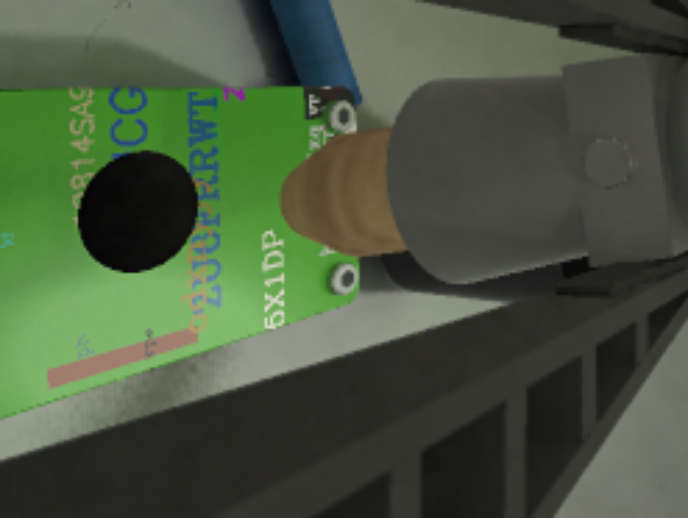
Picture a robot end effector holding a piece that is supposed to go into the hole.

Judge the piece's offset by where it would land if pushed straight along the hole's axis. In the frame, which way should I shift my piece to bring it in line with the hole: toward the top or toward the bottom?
bottom

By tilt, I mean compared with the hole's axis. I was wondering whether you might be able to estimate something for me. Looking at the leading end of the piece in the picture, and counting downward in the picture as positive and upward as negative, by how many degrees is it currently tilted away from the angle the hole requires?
+8°

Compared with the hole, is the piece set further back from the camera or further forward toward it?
Further forward
